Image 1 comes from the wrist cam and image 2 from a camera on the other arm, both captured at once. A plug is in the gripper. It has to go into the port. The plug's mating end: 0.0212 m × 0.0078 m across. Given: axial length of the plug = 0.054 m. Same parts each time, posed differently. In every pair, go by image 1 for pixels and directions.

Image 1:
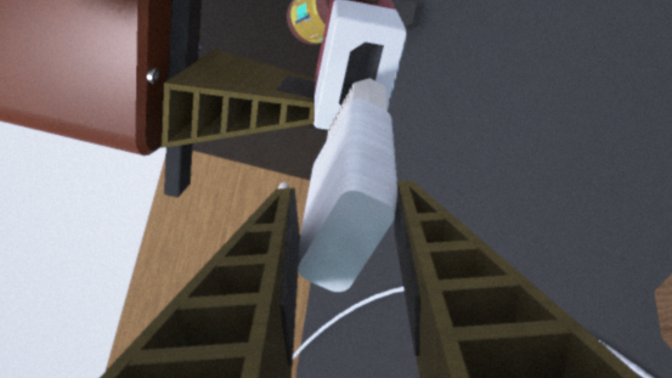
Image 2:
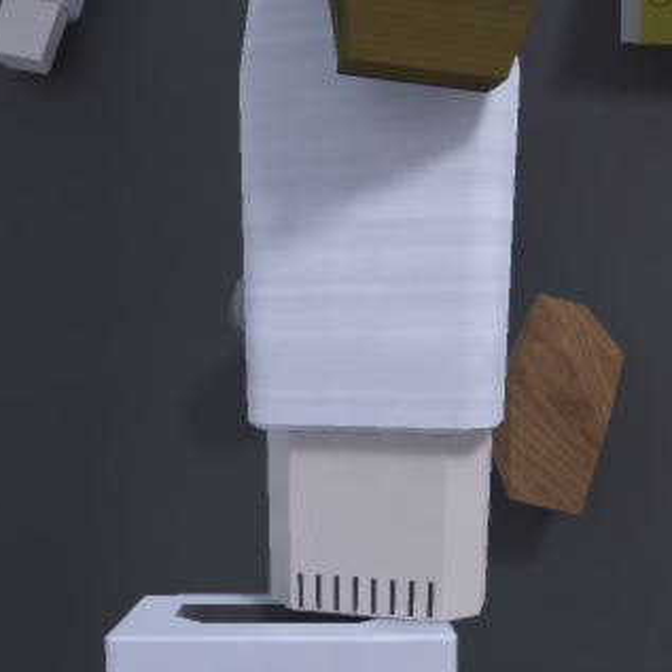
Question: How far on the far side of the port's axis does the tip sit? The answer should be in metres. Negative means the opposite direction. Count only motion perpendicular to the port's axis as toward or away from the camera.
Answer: 0.0085
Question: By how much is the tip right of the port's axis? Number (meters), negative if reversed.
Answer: -0.0027
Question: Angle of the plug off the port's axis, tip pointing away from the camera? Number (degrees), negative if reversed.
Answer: 1.5
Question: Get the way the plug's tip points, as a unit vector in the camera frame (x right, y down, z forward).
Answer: [0.03, -0.35, 0.94]

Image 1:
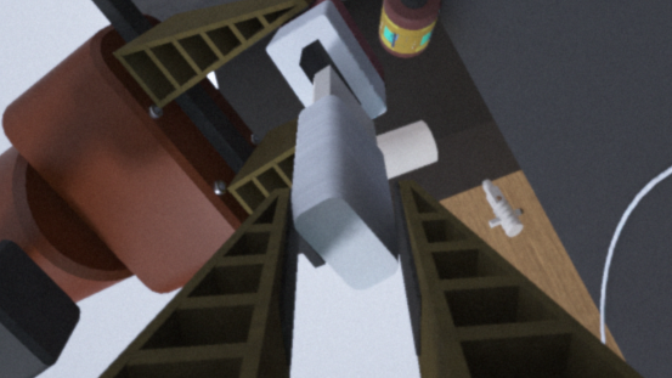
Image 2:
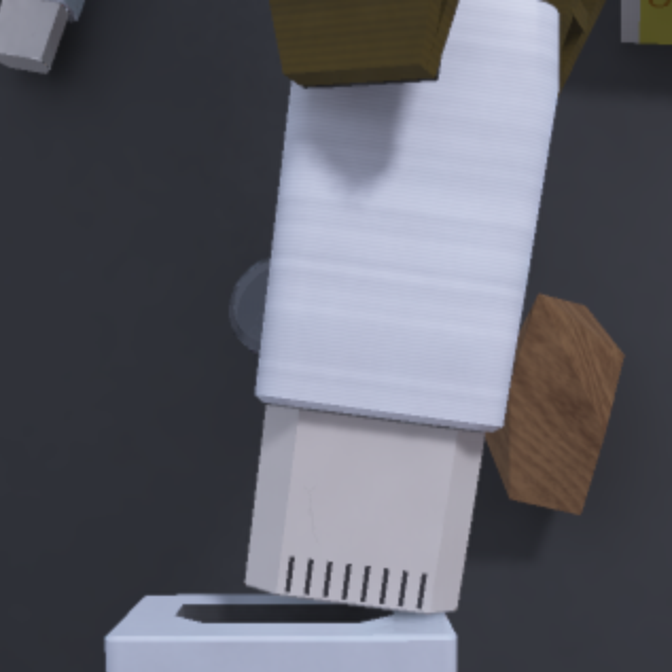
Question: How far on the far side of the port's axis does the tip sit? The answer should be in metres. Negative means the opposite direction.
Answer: 0.0048
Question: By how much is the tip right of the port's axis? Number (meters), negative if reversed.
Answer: 0.0045
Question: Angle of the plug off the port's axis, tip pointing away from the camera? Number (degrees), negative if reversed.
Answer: -5.7
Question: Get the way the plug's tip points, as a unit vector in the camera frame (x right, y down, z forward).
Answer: [-0.05, -0.41, 0.91]

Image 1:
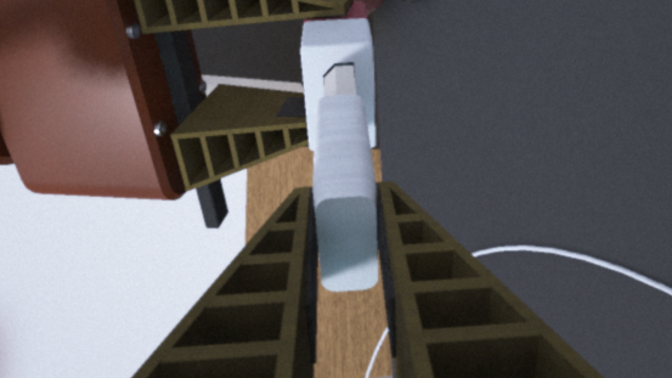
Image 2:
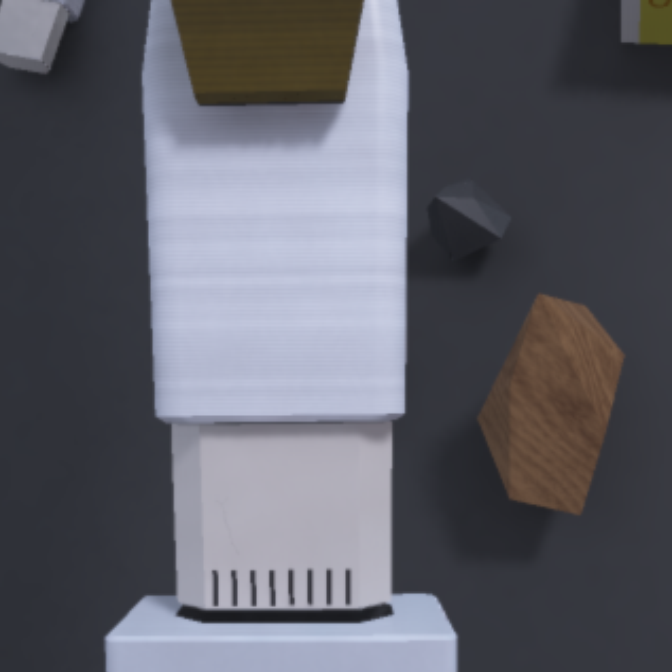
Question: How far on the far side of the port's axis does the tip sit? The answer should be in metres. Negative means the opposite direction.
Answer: 0.0000
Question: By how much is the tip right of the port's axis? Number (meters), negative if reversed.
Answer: 0.0000
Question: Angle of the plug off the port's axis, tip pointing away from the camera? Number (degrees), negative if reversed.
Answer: 0.0
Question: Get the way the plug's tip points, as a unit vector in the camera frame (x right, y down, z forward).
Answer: [-0.05, -0.41, 0.91]

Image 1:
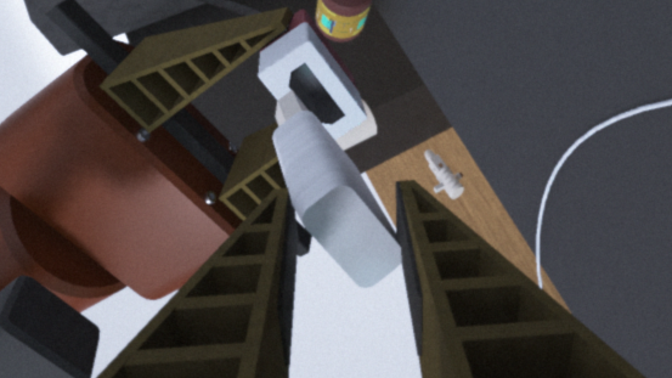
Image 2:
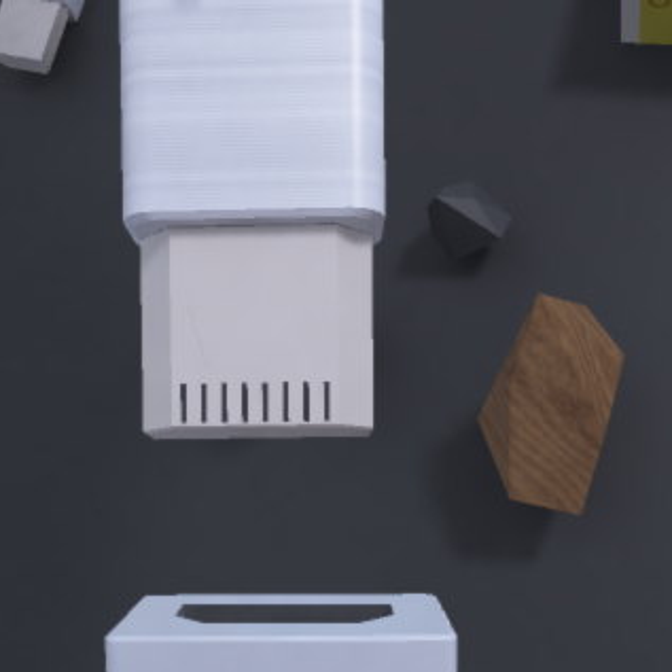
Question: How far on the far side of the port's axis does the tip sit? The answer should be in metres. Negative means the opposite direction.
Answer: 0.0001
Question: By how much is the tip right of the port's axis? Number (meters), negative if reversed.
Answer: -0.0043
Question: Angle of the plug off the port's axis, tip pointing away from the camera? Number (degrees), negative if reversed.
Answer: 4.5
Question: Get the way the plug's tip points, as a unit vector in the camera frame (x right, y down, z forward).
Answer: [-0.26, -0.25, 0.93]
